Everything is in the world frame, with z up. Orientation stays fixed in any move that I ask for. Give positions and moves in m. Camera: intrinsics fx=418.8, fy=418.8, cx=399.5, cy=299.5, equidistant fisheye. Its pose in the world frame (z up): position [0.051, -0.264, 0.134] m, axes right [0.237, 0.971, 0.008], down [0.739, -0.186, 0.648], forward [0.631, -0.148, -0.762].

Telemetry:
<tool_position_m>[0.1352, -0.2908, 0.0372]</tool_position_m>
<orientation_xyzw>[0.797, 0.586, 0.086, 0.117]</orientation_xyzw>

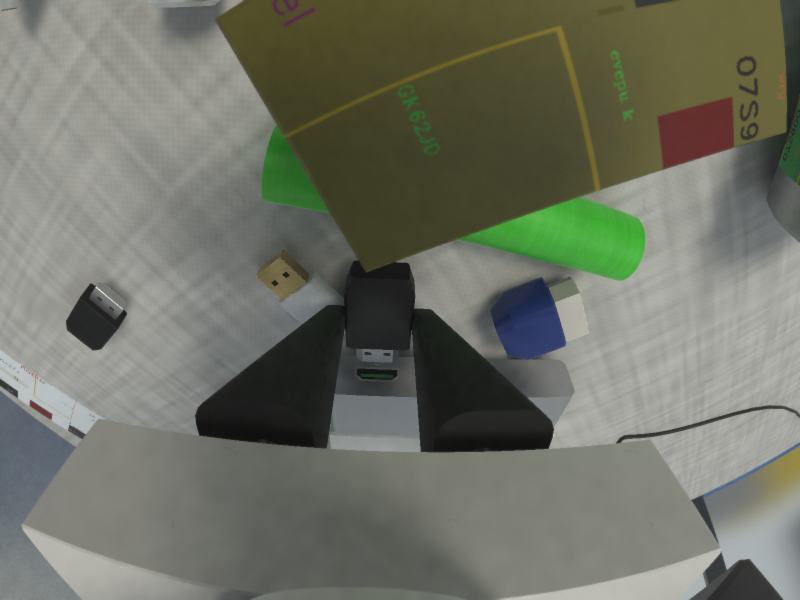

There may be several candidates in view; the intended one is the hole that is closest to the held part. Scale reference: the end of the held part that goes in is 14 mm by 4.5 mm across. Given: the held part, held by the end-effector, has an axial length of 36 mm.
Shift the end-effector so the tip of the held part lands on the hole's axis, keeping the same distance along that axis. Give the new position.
[0.1352, -0.2908, 0.0372]

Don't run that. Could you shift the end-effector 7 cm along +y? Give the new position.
[0.1352, -0.2208, 0.0372]
